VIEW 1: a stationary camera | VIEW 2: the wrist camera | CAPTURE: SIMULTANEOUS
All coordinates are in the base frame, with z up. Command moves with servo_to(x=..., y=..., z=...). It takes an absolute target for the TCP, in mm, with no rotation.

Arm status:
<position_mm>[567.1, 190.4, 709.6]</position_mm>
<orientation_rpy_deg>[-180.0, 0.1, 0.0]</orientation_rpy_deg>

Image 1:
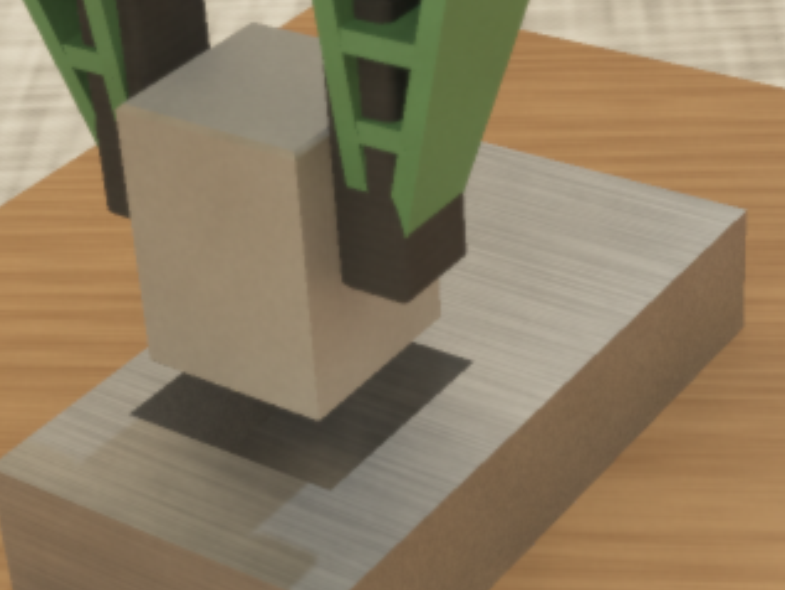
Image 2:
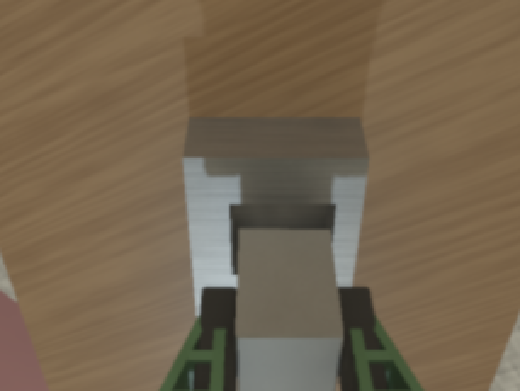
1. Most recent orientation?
[-180.0, 0.1, 0.0]
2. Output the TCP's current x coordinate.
567.1
